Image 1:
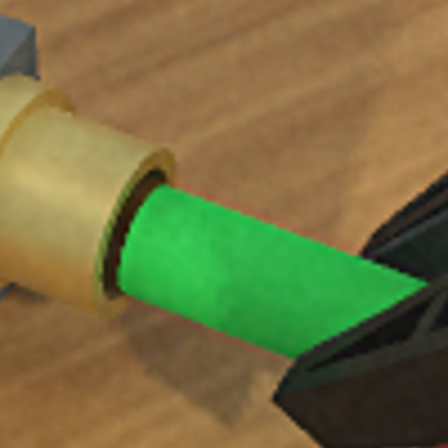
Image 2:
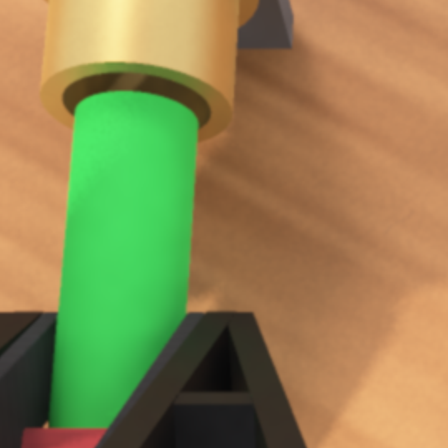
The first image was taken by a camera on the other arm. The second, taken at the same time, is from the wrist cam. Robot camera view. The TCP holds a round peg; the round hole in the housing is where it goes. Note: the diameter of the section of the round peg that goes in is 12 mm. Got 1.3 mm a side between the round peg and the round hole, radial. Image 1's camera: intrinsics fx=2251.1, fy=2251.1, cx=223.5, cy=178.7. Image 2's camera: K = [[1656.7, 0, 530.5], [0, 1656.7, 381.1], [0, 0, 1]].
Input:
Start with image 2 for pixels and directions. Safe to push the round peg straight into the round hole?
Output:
Yes. It's lined up and straight, so guide it straight in.
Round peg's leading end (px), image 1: [146, 240]
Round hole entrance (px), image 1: [135, 234]
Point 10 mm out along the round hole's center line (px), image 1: [222, 267]
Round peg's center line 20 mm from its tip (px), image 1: [322, 307]
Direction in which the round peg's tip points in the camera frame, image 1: [-0.89, -0.33, 0.30]
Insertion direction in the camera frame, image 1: [-0.89, -0.33, 0.30]
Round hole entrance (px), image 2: [137, 106]
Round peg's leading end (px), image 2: [137, 119]
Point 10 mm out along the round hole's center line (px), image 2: [130, 199]
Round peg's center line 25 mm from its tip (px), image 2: [119, 357]
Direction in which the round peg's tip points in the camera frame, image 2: [0.00, -0.95, 0.30]
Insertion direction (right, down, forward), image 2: [0.00, -0.95, 0.30]
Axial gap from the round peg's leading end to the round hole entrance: 1.2 mm
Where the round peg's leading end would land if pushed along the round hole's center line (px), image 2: [138, 108]
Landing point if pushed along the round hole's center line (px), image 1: [135, 235]
